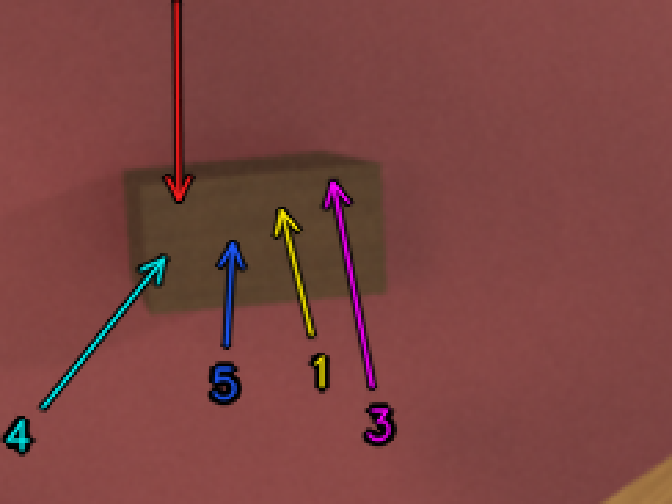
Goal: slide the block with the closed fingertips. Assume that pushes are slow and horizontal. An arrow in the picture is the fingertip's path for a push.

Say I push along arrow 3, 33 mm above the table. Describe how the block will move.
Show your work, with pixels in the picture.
The push goes from [372, 387] to [333, 182].
In the picture, it goes mostly up.
The center of mass is at [243, 226]. Projected to the push's height, it's at [252, 232].
The push's line passes right of the center of mass.
Pushing up, right of the center of mass, turns it counterclockwise.
Answer: It slides, and turns counterclockwise by about 45° (seen from above).
